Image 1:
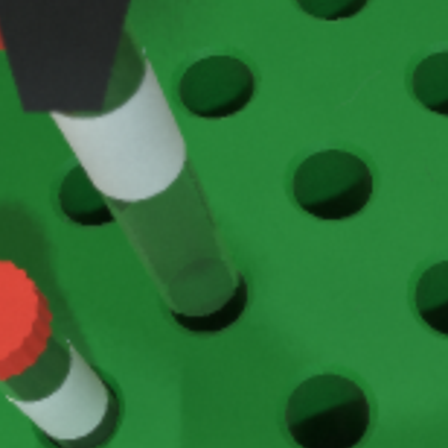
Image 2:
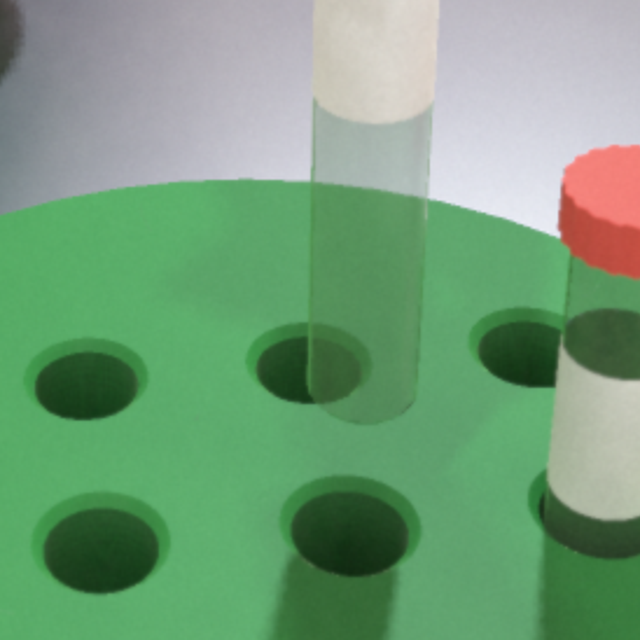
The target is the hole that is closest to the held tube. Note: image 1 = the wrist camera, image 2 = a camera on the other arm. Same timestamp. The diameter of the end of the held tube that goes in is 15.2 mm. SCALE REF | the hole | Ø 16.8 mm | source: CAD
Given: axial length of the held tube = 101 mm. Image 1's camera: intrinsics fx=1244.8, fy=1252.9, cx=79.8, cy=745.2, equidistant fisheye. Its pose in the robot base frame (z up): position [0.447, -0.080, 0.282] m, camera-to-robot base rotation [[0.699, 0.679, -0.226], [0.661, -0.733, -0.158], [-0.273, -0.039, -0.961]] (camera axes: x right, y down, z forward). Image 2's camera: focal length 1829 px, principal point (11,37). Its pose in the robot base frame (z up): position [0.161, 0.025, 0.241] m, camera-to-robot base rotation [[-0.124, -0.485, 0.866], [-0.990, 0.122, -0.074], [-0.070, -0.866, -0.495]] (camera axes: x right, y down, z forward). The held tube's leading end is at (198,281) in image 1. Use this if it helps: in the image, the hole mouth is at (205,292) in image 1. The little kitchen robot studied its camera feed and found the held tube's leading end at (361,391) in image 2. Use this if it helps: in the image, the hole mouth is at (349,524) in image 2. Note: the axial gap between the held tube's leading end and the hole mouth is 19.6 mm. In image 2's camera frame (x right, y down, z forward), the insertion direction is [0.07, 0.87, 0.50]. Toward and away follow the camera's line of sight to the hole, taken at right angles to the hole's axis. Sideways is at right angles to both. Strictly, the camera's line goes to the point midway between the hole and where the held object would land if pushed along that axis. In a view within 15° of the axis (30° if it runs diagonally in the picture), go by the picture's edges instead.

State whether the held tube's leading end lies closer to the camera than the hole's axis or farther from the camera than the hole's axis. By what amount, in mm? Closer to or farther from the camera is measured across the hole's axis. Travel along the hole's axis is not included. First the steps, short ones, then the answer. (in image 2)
Image 2: tip at (361,391), hole at (349,524)
Image 1: tip at (198,281), hole at (205,292)
Let g be the gap along the axis, d the offset away from image 2's camera, and s the offset to the right in image 2
s ≈ 1.1 mm
In image 2 it looks 18.3 mm out along the axis: 0.71 g + 0.7 d = 18.3
In image 1 it looks 2.5 mm out along the axis: 0.42 g - 0.9 d - 0.12 s = 2.5
Solving: g = 19.6 mm, d = 6.2 mm
Answer: farther, 6.2 mm
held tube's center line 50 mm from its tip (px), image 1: (135,155)
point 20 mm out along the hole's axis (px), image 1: (186,252)
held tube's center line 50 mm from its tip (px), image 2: (372,89)
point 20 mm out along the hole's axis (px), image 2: (352,418)
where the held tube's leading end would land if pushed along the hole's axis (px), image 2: (358,494)
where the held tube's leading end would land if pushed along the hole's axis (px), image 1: (216,318)

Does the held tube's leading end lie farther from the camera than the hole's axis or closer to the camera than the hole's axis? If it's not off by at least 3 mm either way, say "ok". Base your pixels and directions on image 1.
closer
